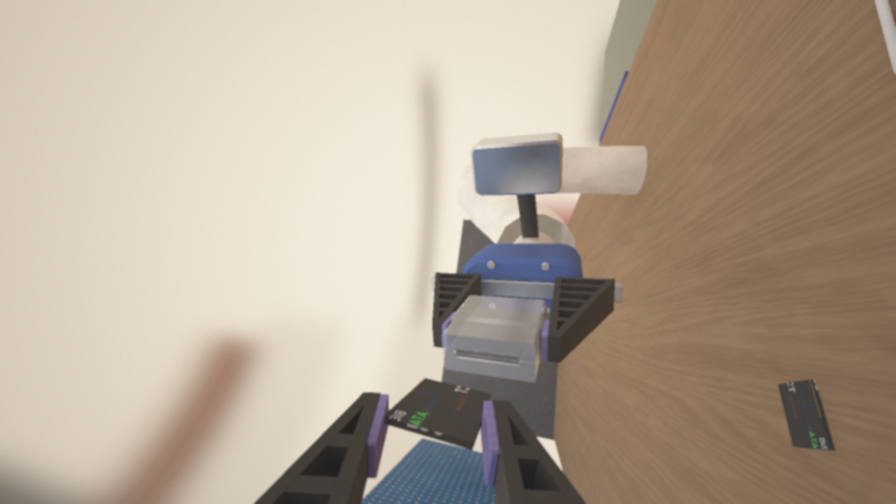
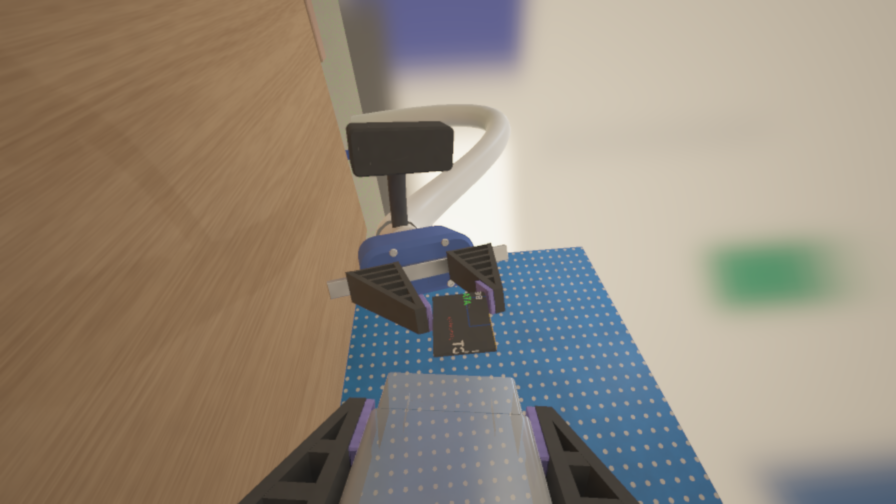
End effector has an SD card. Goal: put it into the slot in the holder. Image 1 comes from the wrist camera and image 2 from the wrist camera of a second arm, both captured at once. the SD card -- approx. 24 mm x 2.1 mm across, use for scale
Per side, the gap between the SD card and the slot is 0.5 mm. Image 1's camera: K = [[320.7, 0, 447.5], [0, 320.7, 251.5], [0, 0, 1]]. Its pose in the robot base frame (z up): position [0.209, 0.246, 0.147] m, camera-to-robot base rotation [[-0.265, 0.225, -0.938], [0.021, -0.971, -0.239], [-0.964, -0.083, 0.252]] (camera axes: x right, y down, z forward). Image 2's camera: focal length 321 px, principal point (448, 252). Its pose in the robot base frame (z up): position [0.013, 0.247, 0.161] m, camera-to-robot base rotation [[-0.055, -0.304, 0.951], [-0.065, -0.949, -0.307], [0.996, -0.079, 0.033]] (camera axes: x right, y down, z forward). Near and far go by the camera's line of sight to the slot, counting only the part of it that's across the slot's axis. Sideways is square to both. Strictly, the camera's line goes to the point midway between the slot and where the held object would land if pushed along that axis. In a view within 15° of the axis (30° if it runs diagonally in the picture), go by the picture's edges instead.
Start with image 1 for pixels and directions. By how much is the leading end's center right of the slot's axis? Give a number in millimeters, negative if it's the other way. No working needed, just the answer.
-4.6

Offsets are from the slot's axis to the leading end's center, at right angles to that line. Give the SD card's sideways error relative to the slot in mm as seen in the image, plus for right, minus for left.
-4.6 mm

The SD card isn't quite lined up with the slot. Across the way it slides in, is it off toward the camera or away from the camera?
away

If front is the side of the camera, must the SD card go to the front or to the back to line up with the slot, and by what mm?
To the front, 2.0 mm.

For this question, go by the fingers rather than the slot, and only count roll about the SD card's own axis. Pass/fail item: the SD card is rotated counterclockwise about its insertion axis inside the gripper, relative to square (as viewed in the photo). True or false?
False

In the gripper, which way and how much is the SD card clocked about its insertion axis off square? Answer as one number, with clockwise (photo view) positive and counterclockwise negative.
4.0°

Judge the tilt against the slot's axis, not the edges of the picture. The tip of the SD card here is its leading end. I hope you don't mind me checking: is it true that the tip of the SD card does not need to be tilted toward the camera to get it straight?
No

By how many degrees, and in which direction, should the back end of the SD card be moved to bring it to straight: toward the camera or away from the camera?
17.0°, away from the camera

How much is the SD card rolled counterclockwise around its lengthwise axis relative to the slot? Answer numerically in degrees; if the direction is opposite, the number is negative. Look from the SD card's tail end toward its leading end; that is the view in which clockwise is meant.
-6.5

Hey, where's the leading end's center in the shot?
(456, 388)

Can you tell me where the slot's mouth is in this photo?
(486, 357)

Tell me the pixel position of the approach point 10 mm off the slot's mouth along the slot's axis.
(480, 371)

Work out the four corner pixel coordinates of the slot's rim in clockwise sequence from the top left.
(456, 349), (518, 357), (518, 365), (457, 356)

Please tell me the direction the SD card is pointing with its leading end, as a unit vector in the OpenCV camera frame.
[0.27, 0.07, 0.96]

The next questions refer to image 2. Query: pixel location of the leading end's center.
(465, 353)

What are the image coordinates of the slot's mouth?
(450, 397)

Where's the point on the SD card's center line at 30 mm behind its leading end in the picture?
(458, 298)

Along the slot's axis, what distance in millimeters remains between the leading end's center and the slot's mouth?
22.3 mm

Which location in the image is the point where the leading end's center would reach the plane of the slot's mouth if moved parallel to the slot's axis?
(466, 397)

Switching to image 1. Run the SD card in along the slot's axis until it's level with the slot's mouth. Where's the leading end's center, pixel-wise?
(474, 355)

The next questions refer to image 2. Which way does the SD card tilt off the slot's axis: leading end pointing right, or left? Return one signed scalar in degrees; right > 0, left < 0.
4.6

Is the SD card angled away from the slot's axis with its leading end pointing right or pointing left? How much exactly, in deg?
Right, 4.6°
